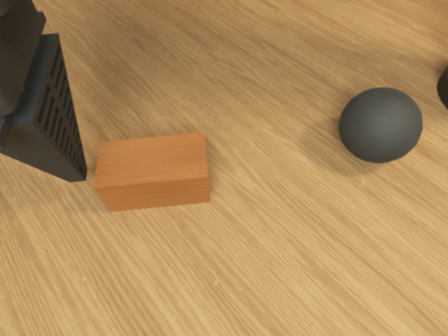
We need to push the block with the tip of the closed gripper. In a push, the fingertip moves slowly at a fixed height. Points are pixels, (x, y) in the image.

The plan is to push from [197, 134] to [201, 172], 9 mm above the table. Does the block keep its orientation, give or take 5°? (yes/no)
no
